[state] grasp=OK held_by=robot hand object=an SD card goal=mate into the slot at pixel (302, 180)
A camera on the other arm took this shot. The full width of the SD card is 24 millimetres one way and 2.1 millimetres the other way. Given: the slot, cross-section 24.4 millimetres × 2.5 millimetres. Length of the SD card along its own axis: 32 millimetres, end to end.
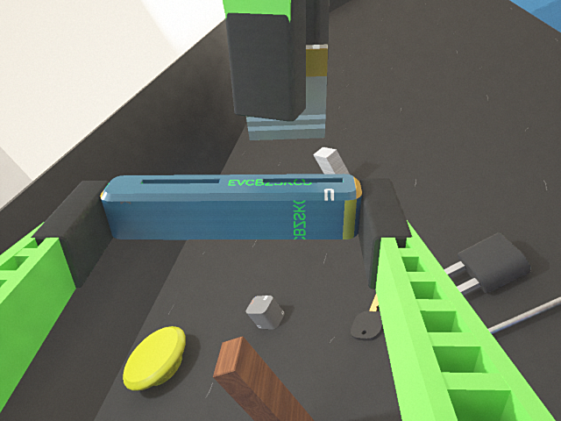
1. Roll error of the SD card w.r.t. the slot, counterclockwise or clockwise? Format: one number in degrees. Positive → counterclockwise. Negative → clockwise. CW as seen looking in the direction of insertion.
1
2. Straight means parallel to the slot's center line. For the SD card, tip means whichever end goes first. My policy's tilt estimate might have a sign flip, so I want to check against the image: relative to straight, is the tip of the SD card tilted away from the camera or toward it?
The tip is tilted away from the camera.
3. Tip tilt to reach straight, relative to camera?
19° toward the camera.
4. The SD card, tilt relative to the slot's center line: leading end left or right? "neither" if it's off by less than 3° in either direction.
neither
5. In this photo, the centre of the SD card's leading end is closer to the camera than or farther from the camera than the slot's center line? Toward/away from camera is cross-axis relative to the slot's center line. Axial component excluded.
Farther
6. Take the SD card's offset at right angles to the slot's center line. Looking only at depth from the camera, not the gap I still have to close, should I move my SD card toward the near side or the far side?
Toward the near side.
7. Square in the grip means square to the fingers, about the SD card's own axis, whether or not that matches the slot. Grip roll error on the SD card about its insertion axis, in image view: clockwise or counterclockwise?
counterclockwise
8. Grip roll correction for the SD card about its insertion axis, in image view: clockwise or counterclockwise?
clockwise
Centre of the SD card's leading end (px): (287, 137)
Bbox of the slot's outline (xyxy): [262, 178, 343, 182]
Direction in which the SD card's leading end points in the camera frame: [0.05, 0.60, 0.80]
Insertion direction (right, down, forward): [0.03, 0.83, 0.56]
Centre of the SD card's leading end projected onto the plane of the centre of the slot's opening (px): (287, 160)
